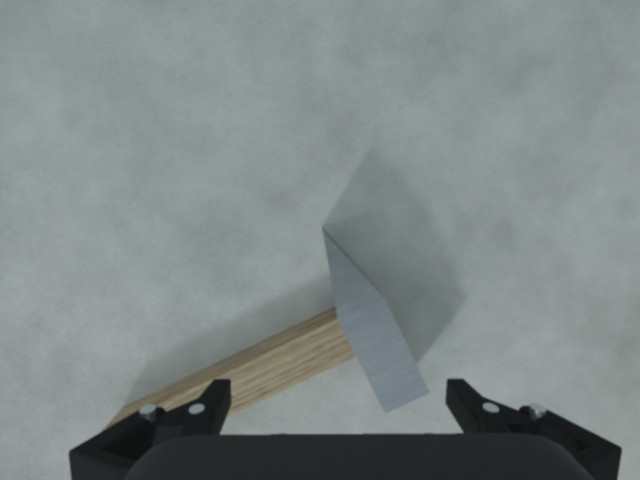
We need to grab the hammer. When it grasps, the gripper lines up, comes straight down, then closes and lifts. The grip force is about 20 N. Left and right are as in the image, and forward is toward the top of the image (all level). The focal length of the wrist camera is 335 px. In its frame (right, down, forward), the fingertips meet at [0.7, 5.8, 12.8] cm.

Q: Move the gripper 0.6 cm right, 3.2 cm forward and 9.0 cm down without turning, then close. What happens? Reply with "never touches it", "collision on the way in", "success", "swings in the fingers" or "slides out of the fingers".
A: swings in the fingers

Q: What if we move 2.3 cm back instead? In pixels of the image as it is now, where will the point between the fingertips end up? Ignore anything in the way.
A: [338, 445]

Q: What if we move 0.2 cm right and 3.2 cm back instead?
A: [342, 465]
